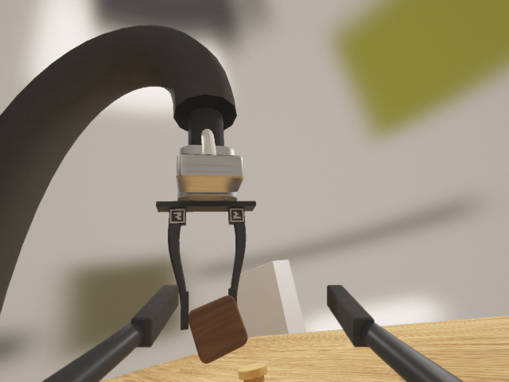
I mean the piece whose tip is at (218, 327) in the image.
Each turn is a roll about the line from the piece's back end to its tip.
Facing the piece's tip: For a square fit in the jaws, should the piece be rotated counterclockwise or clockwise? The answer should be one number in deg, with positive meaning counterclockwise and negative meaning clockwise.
-18
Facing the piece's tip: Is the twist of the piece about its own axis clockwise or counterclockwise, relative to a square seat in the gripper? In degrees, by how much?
counterclockwise, 18°
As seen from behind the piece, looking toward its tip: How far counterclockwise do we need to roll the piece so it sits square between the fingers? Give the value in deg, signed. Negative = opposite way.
18
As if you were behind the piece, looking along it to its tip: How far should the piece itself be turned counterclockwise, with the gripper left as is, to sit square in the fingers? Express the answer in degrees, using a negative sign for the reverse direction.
18
